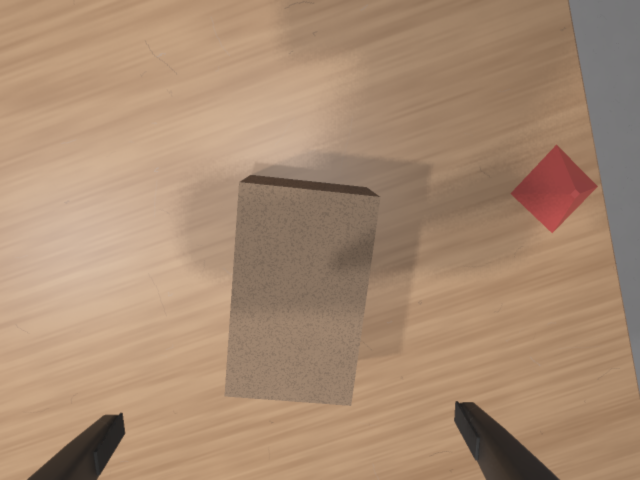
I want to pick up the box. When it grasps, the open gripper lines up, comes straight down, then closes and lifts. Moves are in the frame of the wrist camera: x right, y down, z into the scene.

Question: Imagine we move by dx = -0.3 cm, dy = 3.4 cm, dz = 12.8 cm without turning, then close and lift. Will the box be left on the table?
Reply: Yes.
